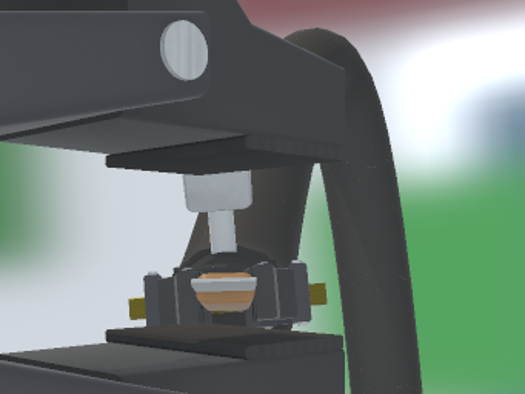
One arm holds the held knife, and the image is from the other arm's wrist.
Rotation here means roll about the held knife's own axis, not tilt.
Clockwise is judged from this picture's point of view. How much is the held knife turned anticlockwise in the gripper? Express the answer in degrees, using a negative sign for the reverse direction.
-3
